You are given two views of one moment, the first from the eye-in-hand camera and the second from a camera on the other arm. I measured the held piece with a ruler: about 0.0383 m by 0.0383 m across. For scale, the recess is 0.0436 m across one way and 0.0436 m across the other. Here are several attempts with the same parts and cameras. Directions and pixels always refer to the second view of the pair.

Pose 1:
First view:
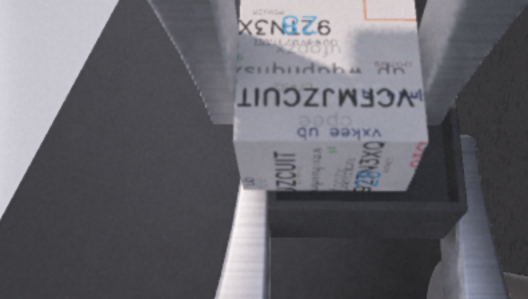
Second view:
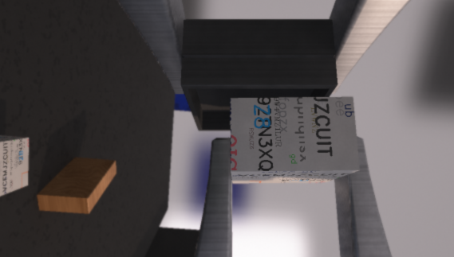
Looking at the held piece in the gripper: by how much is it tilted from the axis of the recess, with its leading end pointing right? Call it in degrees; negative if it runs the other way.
0

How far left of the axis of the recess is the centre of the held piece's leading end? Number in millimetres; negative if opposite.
-10.3

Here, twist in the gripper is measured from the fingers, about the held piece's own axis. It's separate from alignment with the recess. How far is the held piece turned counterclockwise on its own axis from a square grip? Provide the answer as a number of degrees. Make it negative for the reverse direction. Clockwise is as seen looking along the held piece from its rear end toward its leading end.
0

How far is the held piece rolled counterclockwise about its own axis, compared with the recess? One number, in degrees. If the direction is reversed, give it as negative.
0

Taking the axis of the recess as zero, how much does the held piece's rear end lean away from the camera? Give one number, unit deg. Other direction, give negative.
3

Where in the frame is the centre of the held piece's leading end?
[283, 115]

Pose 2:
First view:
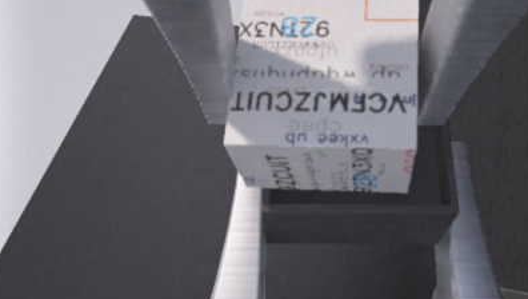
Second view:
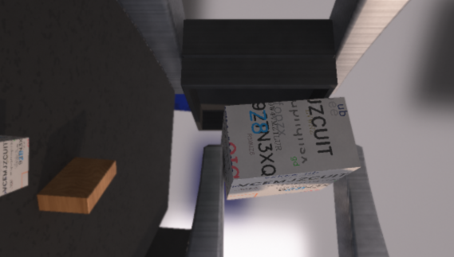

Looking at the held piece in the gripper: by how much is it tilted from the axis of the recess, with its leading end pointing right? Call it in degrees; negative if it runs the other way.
-7

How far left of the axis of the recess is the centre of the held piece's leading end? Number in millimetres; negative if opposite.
-7.0

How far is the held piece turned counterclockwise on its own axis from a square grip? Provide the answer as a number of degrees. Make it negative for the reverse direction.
-5

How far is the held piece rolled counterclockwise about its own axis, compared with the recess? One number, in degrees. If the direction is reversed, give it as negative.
-5

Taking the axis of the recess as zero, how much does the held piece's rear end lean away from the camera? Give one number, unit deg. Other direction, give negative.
-2

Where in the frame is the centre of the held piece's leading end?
[274, 123]

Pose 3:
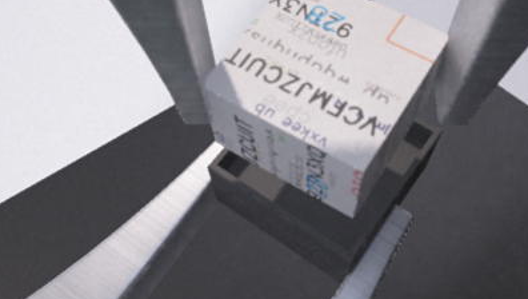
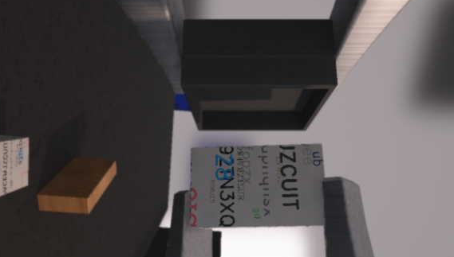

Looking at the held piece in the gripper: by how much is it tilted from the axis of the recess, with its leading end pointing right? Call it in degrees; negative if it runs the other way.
-1

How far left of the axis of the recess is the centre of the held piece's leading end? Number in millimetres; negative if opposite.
-0.1

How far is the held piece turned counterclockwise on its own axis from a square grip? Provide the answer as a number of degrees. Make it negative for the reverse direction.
-31

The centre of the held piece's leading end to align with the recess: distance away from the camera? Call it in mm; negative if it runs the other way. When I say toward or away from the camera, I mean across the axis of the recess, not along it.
2.8

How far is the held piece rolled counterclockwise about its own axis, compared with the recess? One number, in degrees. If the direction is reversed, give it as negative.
4

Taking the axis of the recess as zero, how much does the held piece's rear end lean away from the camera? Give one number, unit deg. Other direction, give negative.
0

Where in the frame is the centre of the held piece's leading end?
[256, 159]
